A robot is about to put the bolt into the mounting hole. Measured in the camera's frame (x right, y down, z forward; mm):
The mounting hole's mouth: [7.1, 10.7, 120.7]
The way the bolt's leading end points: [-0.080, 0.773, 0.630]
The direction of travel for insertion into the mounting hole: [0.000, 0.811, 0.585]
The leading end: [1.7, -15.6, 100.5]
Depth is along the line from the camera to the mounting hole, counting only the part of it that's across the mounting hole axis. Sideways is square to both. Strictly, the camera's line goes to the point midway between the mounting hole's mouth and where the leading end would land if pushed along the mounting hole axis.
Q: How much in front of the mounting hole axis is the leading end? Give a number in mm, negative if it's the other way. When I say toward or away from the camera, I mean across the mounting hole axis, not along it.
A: 1.2

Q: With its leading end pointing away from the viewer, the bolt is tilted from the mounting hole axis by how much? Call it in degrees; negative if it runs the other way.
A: 3

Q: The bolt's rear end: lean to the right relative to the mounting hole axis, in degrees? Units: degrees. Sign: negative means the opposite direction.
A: 5

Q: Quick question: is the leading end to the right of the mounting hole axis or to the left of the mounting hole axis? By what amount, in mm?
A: left, 5.3 mm
